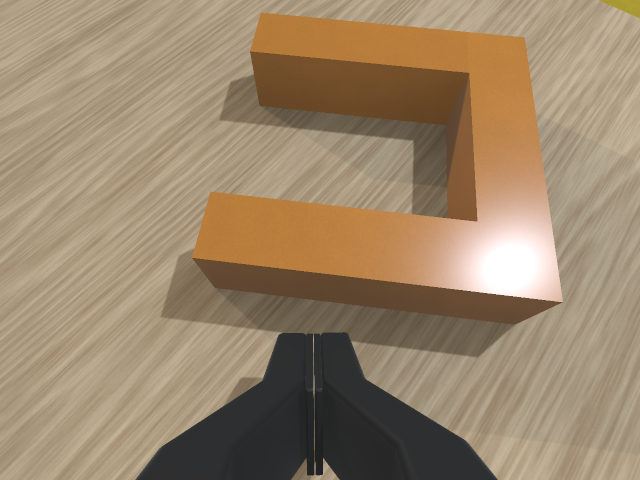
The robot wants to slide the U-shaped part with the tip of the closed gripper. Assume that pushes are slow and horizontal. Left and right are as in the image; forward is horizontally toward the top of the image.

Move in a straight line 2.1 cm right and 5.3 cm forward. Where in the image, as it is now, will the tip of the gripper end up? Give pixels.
(379, 200)

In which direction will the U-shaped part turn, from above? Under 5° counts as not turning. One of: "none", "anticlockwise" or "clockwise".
none

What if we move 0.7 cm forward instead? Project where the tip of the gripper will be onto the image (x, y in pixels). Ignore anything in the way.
(313, 341)

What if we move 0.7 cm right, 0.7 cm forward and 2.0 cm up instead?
(342, 326)
